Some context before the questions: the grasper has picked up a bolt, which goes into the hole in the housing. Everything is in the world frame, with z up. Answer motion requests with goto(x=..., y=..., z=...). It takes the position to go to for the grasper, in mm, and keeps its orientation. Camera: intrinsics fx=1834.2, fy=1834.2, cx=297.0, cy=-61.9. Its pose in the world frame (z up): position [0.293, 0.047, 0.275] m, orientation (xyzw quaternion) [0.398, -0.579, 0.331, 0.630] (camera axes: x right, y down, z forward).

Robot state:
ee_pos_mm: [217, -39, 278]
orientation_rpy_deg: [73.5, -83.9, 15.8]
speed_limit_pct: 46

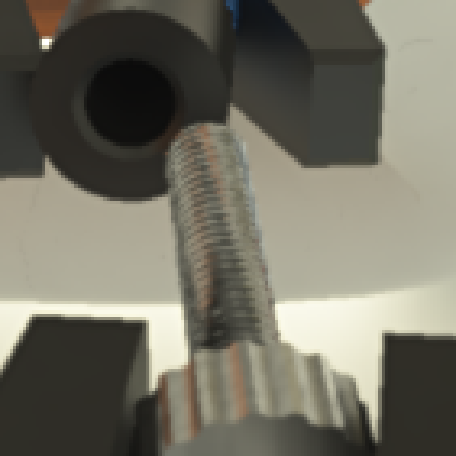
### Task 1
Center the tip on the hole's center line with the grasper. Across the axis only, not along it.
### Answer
goto(x=217, y=-39, z=272)

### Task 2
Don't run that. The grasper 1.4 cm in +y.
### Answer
goto(x=217, y=-25, z=278)
